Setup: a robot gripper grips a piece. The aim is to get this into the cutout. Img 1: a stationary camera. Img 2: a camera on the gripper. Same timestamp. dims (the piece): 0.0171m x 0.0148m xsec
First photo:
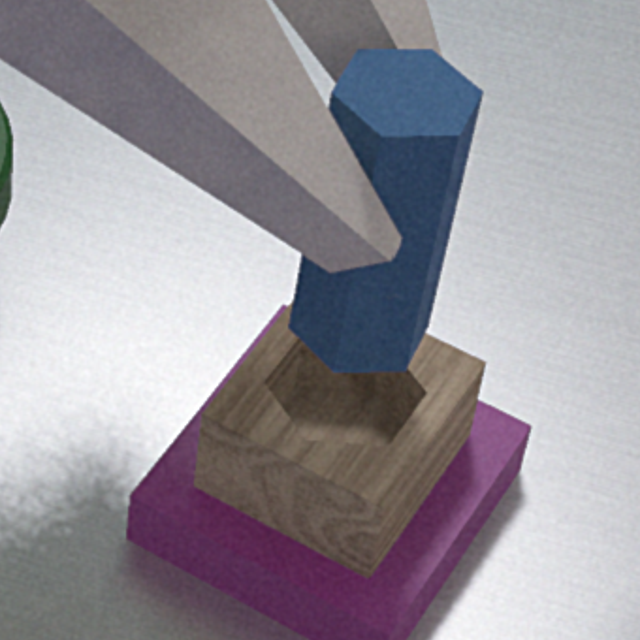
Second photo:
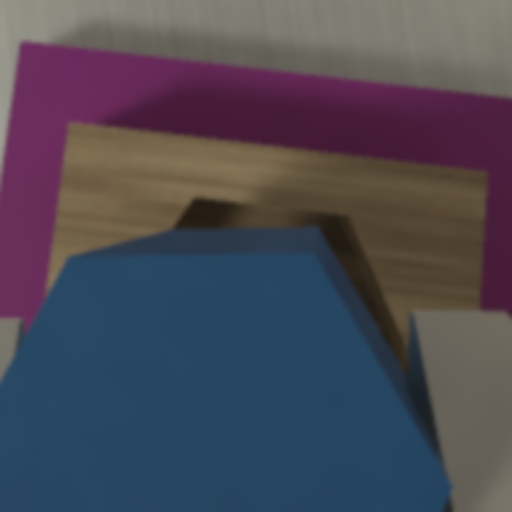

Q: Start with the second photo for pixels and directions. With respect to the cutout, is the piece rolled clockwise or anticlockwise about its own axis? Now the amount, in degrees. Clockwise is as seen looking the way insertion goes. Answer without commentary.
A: 8 degrees anticlockwise
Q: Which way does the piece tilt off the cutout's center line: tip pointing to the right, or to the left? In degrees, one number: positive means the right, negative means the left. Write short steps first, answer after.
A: Tip at (246, 366)
30 mm back along its center line: (209, 453)
If it were straight, that would be at (263, 461)
The difference has a component of 54.2 px to the left
At about 26.49 px/mm, that's 54.2 / 26.49 = 2.0 mm
Its rear end leans asin(2.0 / 30) = 4° that way, so its tip points to the right
Final answer: 4
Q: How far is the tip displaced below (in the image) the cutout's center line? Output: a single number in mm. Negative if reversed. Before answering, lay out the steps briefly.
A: Tip at (246, 366), cutout at (257, 348)
Gap along the axis ≈ 10.4 mm
Pushed straight in, it lands at (243, 346)
Its miss has a component of 1.8 px toward the top of the picture
Scale that way ≈ 17.04 px/mm
Offset = 1.8 / 17.04 = 0.1 mm
Final answer: -0.1
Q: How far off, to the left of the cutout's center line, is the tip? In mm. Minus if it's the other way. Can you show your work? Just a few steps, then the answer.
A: Tip at (246, 366), cutout at (257, 348)
Gap along the axis ≈ 10.4 mm
Pushed straight in, it lands at (243, 346)
Its miss has a component of 13.9 px to the left
Scale that way ≈ 15.92 px/mm
Offset = 13.9 / 15.92 = 0.9 mm
Final answer: 0.9
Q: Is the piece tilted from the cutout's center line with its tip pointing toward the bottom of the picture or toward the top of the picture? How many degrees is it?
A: 0 degrees
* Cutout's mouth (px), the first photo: (345, 387)
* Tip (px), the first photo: (358, 327)
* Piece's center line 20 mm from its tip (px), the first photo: (383, 205)
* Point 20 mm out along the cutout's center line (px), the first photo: (364, 277)
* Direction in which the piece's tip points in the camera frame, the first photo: [-0.03, 0.76, 0.65]
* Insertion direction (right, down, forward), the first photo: [0.01, 0.73, 0.69]
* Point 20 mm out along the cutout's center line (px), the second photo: (268, 391)
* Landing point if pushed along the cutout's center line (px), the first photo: (348, 383)
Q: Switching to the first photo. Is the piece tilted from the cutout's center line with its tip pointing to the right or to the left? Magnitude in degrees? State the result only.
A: 1 degree left
